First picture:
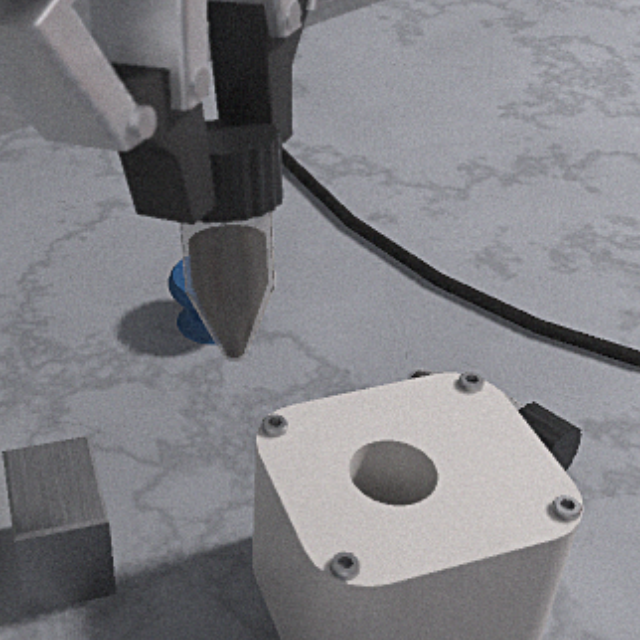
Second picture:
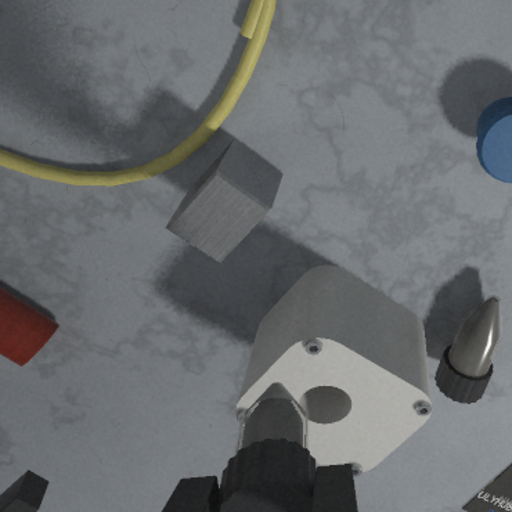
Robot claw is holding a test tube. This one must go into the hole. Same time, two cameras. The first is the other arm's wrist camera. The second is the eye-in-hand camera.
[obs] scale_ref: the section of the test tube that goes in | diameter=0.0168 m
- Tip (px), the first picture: x=235, y=356
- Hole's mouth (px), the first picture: x=393, y=471
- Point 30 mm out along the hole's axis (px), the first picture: x=410, y=357
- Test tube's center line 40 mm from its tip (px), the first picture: x=221, y=158
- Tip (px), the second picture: x=276, y=388
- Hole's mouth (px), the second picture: x=325, y=405
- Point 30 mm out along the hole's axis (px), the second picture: x=316, y=486
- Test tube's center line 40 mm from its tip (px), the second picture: x=268, y=505
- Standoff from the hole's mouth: 22.6 mm
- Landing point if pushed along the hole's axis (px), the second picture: x=288, y=333
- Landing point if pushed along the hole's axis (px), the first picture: x=233, y=439
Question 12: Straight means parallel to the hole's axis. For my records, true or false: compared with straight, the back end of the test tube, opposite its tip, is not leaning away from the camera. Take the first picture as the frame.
False
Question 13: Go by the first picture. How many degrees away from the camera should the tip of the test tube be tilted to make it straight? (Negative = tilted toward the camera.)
10°
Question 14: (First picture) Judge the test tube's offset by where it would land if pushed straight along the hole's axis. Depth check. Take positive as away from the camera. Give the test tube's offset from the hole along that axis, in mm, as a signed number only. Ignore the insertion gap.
+4.7
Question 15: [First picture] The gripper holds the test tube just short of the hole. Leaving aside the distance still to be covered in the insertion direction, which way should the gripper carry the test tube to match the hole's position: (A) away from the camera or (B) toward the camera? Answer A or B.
B
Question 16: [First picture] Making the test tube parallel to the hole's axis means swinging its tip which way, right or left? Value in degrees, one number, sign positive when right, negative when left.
-5
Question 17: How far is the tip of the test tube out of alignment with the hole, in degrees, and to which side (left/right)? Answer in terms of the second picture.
5 degrees, left
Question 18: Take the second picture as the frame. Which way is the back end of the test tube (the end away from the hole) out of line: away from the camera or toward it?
Toward it
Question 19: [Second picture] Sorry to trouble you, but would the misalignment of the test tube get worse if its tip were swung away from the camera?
Yes
